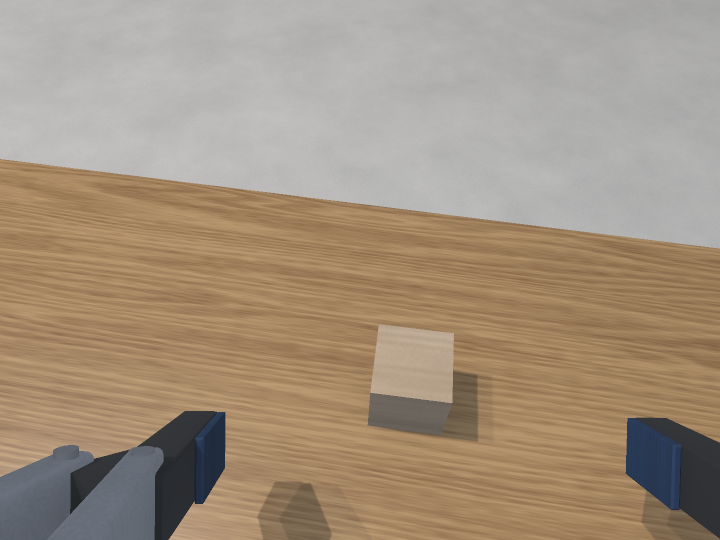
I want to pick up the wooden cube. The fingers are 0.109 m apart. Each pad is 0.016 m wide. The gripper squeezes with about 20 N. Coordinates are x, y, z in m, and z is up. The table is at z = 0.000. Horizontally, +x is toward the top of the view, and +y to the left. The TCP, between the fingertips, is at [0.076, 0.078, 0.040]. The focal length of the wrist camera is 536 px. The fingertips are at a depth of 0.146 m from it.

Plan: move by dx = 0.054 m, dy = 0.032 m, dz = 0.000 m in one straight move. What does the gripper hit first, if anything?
Nothing
